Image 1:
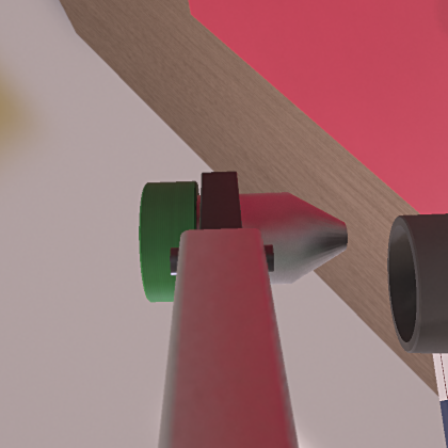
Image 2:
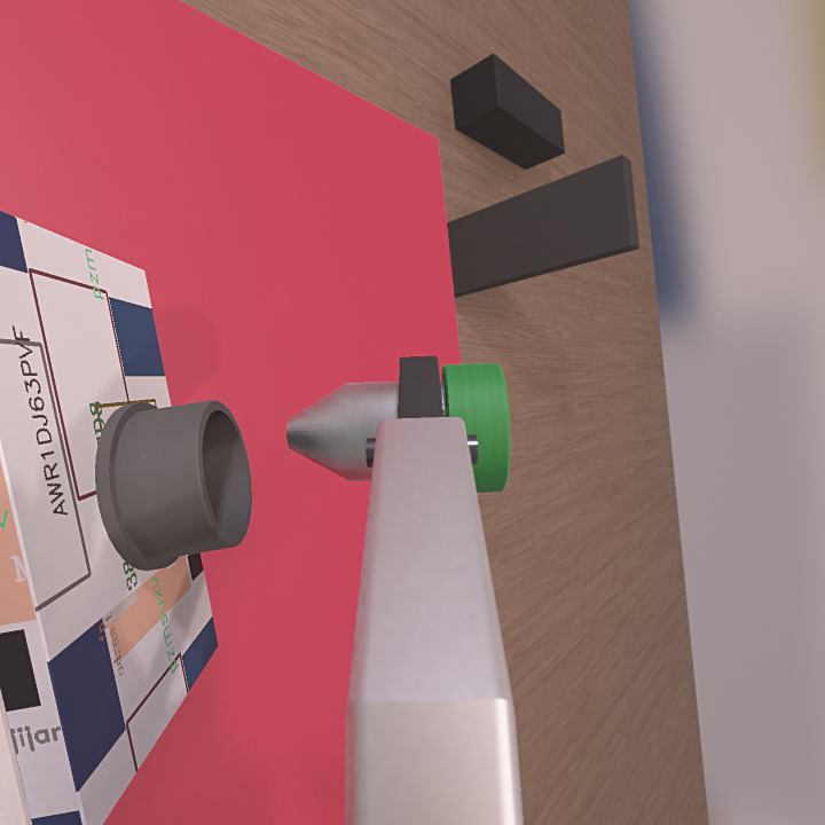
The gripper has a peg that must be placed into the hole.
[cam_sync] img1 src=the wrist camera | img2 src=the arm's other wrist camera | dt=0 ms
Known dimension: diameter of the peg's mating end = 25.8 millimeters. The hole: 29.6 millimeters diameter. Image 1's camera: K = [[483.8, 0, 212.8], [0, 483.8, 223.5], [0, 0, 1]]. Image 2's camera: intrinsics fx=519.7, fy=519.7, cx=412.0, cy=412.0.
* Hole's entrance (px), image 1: [401, 283]
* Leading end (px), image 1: [343, 236]
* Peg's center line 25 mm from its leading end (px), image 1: [255, 238]
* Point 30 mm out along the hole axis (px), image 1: [282, 285]
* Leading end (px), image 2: [290, 433]
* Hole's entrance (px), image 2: [228, 472]
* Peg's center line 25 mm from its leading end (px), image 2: [384, 430]
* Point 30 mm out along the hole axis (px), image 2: [354, 451]
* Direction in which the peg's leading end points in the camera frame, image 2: [-1.00, 0.03, 0.02]
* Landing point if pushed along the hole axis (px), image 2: [243, 441]
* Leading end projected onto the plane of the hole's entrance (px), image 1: [390, 234]

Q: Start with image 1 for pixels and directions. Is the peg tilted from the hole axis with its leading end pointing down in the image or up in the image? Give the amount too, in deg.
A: 0°

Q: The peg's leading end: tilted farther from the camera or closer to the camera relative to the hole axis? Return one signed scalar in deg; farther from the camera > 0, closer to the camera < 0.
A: 8

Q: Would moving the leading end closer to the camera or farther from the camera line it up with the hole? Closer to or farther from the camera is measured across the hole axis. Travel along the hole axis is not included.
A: Closer

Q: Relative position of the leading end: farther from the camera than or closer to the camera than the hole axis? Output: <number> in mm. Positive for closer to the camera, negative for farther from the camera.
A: -9.9

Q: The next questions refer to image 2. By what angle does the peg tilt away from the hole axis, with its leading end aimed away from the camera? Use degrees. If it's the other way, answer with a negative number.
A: 2

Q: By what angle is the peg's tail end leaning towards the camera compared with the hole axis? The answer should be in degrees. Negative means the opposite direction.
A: 2
